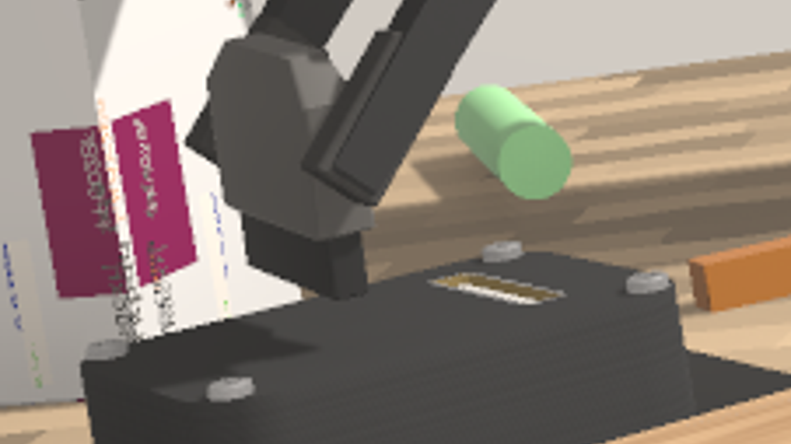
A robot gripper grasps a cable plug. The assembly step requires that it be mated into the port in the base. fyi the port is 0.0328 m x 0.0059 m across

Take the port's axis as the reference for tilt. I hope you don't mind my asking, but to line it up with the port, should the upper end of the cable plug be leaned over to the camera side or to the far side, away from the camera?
Far side
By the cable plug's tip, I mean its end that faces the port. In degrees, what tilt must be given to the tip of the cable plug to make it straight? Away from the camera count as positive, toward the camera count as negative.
-3°
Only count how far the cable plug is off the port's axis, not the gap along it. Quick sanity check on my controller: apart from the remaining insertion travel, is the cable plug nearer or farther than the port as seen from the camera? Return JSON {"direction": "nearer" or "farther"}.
{"direction": "nearer"}
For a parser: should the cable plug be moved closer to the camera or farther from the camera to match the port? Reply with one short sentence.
It should be moved farther from the camera.
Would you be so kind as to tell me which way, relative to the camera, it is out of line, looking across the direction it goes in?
Toward the camera
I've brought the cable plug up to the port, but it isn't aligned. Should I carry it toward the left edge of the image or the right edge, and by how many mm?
The right edge, 25.7 mm
